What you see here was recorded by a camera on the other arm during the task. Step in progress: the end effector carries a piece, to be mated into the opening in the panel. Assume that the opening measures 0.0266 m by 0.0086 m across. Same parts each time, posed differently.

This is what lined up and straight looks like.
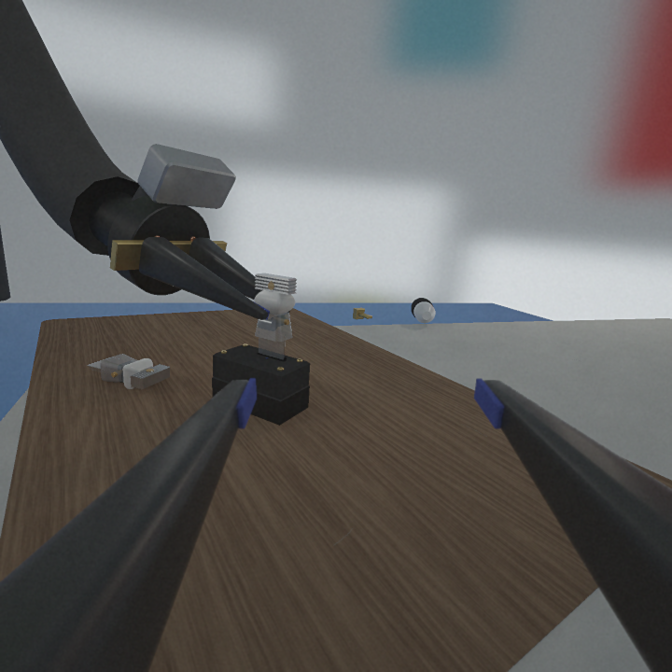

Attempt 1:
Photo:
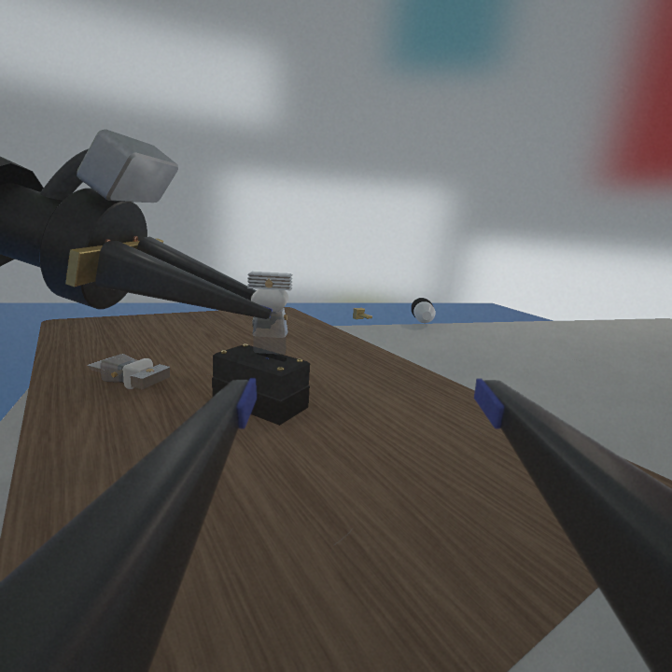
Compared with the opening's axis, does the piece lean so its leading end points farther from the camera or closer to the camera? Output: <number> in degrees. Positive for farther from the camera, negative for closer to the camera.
1
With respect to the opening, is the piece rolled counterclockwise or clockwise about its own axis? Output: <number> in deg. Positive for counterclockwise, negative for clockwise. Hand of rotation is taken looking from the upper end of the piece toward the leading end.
28
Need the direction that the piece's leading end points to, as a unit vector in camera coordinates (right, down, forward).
[-0.05, 0.95, 0.30]
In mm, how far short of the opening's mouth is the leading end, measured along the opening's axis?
2.1 mm
